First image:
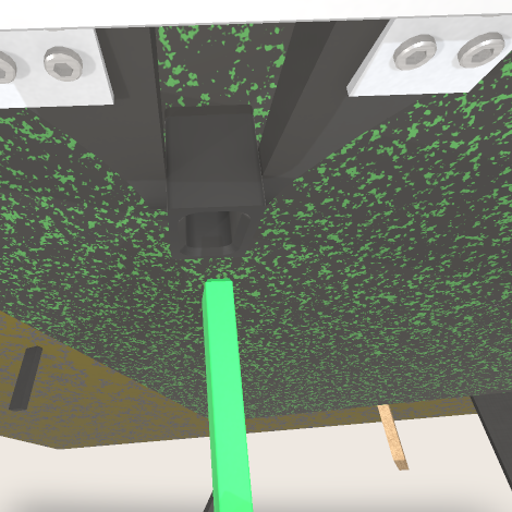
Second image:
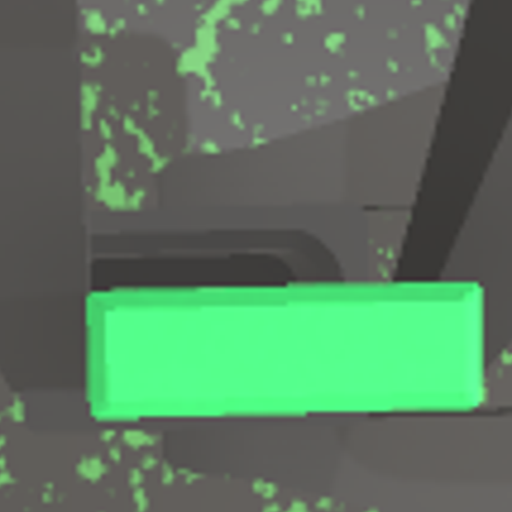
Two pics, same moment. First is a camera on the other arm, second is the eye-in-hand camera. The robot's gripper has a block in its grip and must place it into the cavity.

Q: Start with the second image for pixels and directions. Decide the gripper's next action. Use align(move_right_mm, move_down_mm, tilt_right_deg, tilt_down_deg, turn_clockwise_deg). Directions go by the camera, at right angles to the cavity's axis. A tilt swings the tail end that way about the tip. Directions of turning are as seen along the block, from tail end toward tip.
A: align(0.0, 0.0, 0, 0, 0)
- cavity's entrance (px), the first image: (211, 237)
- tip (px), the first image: (215, 288)
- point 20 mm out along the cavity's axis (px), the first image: (217, 317)
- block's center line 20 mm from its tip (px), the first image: (222, 378)
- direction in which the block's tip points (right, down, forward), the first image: [-0.04, -0.93, 0.37]
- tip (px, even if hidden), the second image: (201, 321)
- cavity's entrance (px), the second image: (194, 319)
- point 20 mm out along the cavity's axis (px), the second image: (206, 323)
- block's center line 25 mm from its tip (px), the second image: (221, 328)
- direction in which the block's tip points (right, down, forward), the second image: [-0.02, -0.13, 0.99]
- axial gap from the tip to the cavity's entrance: 13.1 mm
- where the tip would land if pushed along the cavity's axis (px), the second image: (194, 319)
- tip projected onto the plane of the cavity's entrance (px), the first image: (211, 237)
